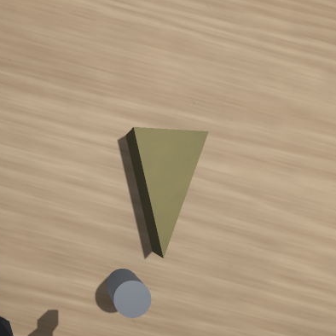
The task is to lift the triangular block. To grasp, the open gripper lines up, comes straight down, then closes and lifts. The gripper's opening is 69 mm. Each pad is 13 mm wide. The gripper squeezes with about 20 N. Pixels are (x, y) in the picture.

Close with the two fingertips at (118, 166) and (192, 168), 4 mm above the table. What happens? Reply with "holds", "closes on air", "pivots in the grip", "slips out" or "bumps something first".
holds
